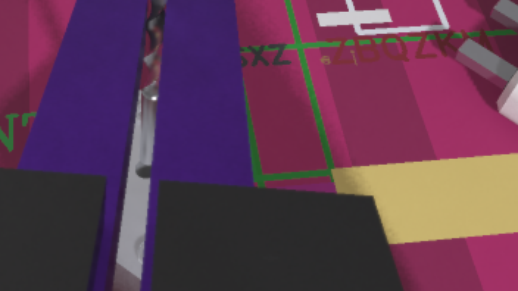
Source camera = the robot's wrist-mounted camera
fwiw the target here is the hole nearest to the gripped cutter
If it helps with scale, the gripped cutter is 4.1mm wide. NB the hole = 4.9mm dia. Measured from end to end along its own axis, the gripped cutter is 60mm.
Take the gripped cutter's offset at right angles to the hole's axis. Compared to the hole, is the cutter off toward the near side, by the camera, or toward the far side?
Toward the near side, 2.3 mm.

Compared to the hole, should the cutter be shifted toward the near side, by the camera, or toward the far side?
Toward the far side, 2.3 mm.

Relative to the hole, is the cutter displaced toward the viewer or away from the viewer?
Toward the viewer
